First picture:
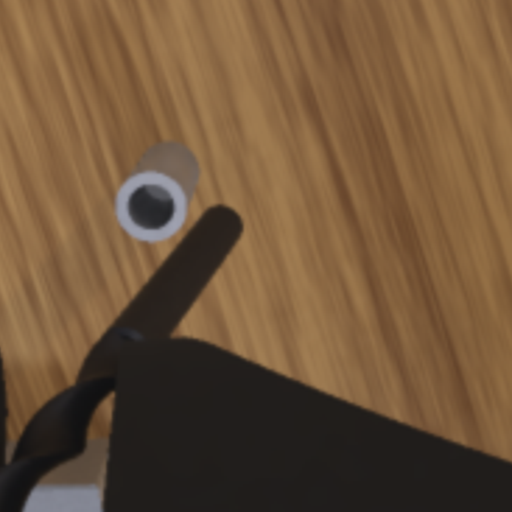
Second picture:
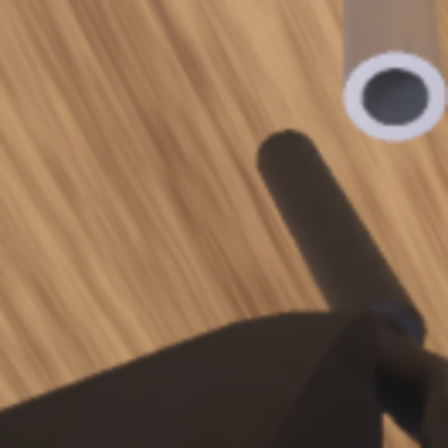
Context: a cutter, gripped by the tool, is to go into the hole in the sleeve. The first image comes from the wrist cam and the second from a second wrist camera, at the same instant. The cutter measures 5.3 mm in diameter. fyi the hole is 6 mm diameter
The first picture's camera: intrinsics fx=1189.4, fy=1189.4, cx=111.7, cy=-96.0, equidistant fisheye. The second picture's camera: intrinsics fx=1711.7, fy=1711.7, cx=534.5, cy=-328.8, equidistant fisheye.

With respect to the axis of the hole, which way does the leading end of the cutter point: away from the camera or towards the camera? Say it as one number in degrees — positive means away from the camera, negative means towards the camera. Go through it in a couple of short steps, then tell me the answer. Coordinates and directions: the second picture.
Leading end at (285, 156)
30 mm back along its center line: (377, 317)
If it were straight, that would be at (279, 388)
The difference has a component of 58.6 px towards the camera
At about 11.31 px/mm, that's 58.6 / 11.31 = 5.2 mm
Its rear end leans asin(5.2 / 30) = 10° that way, so its leading end points away from the camera
So: 10

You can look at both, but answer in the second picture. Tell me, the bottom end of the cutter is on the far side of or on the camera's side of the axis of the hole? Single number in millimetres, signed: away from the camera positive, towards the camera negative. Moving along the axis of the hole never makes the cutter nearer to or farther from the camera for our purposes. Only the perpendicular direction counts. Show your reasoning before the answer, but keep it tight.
The second picture: leading end at (285, 156), hole at (395, 97)
The first picture: leading end at (223, 223), hole at (151, 207)
Let g be the gap along the axis, d the offset away from the second picture's camera, and s the offset to the right in the second picture
s ≈ -9.4 mm
In the second picture it looks 4.4 mm out along the axis: 0.51 g + 0.86 d + 0.05 s = 4.4
In the first picture it looks -1.9 mm out along the axis: 0.23 g - 0.89 d + 0.39 s = -1.9
Solving: g = 9.0 mm, d = 0.3 mm
So: 0.3

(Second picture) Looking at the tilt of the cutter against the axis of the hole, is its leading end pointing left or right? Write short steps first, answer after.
Leading end at (285, 156)
30 mm back along its center line: (377, 317)
If it were straight, that would be at (279, 388)
The difference has a component of 100.5 px right
At about 14.88 px/mm, that's 100.5 / 14.88 = 6.8 mm
Its rear end leans asin(6.8 / 30) = 13° that way, so its leading end points left
So: Left
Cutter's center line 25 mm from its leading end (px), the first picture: (152, 315)
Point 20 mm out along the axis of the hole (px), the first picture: (131, 244)
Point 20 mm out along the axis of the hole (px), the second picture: (405, 226)
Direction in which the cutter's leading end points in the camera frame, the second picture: [-0.34, -0.10, 0.94]
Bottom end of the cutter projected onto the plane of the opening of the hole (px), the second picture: (287, 102)
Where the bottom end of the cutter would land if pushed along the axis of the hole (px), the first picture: (226, 207)
